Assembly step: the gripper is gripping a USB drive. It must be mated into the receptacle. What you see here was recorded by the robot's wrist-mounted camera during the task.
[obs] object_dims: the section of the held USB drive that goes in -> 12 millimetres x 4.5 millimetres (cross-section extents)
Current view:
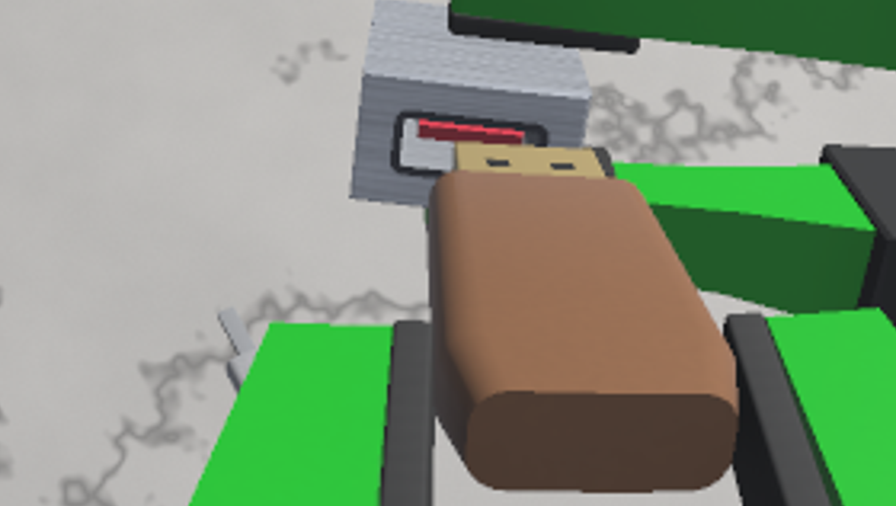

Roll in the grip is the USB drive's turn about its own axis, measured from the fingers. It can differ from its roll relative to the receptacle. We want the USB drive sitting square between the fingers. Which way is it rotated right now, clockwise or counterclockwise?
Right now it's rotated clockwise, by 5°.
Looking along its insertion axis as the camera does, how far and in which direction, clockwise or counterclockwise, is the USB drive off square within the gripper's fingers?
It's 5° clockwise off square in the fingers.
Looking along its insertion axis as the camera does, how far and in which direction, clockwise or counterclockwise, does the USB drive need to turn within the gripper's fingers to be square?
It needs to turn 5° counterclockwise in the fingers.
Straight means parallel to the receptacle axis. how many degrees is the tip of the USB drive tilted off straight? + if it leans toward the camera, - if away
-7°
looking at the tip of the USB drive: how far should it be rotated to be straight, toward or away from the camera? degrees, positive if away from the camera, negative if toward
-7°
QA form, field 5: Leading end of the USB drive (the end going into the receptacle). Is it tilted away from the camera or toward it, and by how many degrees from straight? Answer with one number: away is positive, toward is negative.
7°
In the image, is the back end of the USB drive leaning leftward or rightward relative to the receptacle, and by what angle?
Rightward, 2°
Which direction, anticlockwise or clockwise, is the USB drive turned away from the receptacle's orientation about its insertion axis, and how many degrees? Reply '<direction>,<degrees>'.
anticlockwise,2
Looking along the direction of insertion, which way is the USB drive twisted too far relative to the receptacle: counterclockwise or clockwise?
counterclockwise
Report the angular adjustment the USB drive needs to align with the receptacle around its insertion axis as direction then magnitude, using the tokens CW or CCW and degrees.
CW 2
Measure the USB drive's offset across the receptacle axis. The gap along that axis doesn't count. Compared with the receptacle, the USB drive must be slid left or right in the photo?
Left
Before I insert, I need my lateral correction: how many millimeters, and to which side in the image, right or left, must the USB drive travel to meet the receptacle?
4.4 mm, left
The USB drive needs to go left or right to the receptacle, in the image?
Left
